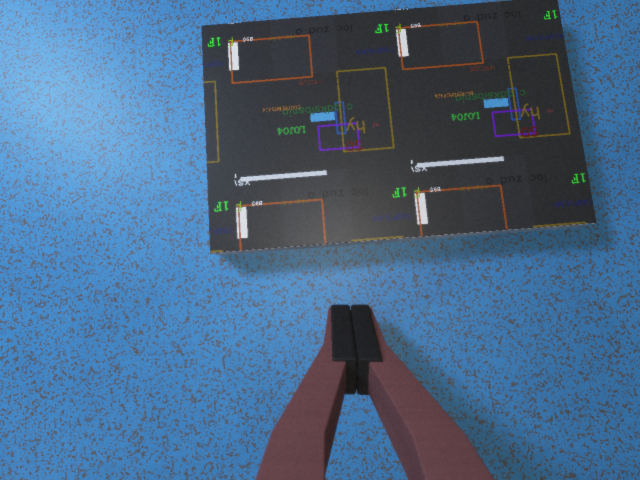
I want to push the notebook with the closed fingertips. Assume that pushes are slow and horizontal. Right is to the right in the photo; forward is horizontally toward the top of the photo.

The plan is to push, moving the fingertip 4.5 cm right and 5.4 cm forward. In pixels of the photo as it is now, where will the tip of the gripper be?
(455, 188)

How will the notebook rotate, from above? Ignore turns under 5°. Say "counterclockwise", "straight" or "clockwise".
counterclockwise

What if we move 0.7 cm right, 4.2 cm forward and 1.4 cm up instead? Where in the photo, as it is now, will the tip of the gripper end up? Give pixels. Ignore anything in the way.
(370, 210)
